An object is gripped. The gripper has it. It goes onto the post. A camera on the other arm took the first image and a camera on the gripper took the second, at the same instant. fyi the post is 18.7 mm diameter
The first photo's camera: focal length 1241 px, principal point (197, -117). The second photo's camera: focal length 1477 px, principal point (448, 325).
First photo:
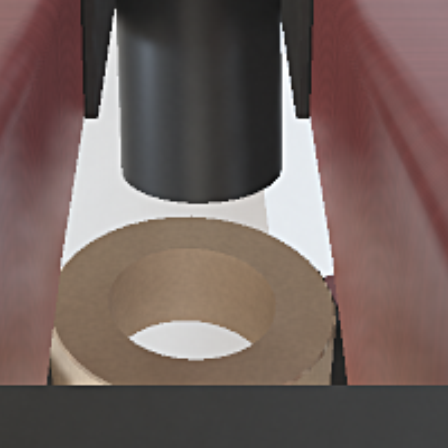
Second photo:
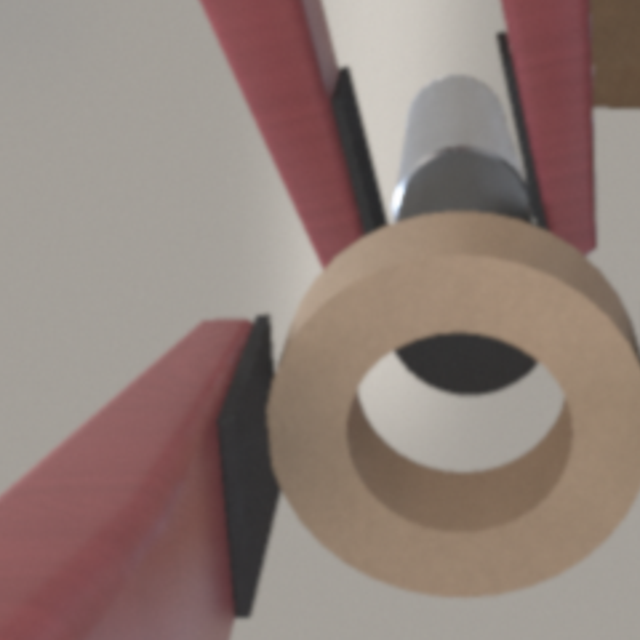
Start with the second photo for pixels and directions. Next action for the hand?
Swing the object's back end 2° right and 8° towards the camera, pivoting on its leading end. Move the object 1.3 mm right and 1.6 mm towards the camera. Then guide it straight on.

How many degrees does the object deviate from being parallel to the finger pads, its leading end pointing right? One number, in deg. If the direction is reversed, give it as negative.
2
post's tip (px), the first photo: (201, 165)
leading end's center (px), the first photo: (192, 300)
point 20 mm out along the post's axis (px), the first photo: (205, 321)
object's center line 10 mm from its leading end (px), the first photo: (189, 367)
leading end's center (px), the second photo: (461, 380)
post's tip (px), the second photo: (470, 313)
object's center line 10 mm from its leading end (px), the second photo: (459, 428)
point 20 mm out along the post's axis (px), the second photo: (474, 369)
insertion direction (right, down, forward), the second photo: [0.00, -0.27, 0.96]
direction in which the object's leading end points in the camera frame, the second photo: [0.03, -0.40, 0.92]
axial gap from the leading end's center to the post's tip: 18.1 mm
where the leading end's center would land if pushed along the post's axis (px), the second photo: (459, 328)
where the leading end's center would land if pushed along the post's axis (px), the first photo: (189, 161)
